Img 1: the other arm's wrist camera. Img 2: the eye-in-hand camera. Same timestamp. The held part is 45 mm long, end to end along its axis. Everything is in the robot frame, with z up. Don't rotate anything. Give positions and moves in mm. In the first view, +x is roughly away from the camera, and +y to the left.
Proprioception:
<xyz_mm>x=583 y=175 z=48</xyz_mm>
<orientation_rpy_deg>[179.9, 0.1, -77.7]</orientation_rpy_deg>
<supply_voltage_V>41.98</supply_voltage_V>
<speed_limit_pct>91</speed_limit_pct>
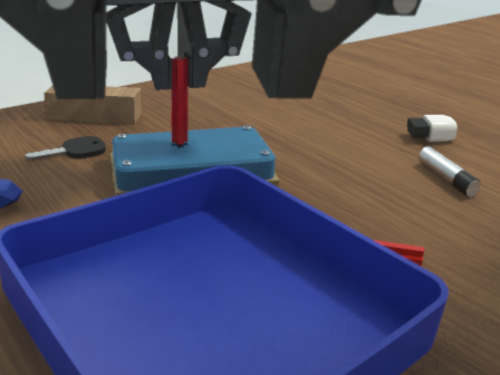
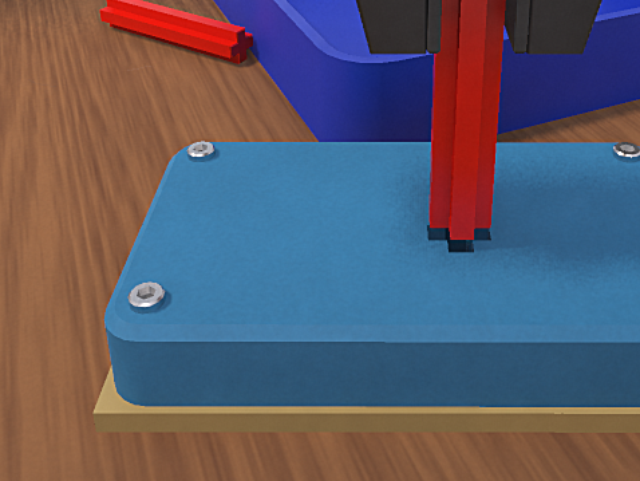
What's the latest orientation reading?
[179.9, 0.1, -77.7]
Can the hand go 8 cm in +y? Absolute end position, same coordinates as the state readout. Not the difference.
x=583 y=255 z=48
